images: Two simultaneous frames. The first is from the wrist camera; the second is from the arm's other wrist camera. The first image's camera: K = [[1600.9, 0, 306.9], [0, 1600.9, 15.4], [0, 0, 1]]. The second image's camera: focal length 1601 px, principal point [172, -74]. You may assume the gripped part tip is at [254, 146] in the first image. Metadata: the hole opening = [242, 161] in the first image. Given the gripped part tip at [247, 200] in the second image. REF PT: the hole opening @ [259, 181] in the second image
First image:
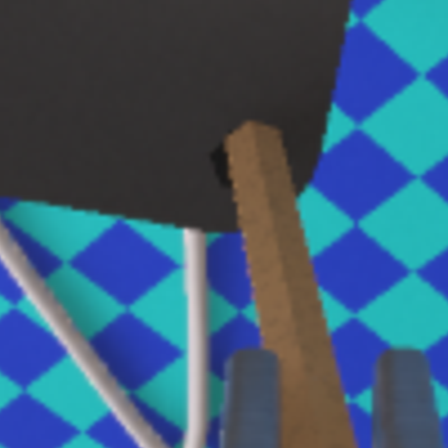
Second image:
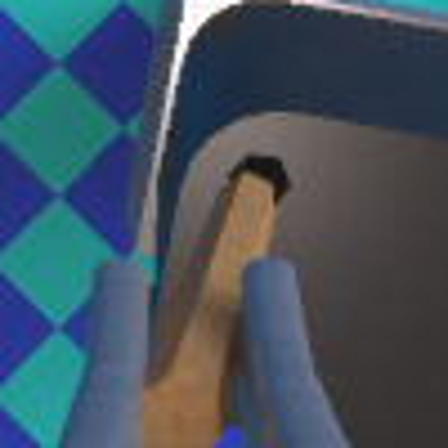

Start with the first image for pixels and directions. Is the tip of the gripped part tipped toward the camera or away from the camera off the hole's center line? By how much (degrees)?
12° toward
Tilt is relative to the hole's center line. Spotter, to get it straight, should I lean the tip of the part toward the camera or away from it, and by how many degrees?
Away from the camera, 12°
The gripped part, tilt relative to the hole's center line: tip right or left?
Left
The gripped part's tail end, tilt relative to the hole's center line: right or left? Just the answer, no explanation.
Right
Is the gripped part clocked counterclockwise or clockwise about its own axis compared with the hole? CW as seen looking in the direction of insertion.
Clockwise
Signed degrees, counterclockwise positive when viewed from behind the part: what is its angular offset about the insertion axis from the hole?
-12
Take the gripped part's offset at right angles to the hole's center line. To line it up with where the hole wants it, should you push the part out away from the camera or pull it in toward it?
Push out
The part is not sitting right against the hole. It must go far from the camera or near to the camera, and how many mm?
Far from the camera, by 2.2 mm.
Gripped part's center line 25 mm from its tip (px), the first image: [278, 262]
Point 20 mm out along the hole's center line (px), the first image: [238, 217]
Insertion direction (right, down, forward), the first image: [-0.02, -0.21, 0.98]
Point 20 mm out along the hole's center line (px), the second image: [267, 258]
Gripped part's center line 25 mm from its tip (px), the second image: [230, 253]
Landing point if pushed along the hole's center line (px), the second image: [247, 197]
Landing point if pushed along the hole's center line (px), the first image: [254, 144]
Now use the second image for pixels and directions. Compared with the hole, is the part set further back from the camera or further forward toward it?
Further back
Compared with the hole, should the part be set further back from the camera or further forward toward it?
Further forward
